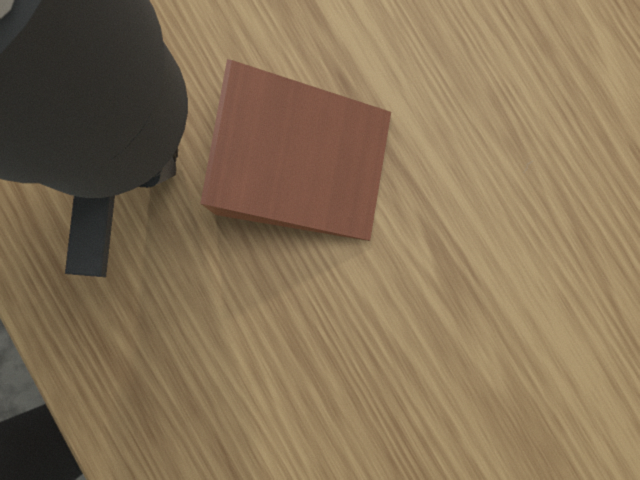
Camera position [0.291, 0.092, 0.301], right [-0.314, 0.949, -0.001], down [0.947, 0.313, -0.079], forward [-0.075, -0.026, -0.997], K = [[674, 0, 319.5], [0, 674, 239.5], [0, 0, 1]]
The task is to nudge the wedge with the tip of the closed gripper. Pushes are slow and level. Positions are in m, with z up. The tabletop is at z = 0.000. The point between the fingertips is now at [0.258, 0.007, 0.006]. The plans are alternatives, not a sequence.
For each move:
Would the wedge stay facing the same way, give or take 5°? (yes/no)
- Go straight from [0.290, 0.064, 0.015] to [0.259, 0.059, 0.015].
yes
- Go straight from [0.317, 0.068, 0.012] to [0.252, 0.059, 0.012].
yes
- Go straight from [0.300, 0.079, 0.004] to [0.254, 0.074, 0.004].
no
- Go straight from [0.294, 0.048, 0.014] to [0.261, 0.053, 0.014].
yes
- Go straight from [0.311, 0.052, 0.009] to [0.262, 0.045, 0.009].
no
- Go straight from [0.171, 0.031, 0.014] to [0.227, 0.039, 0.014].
no
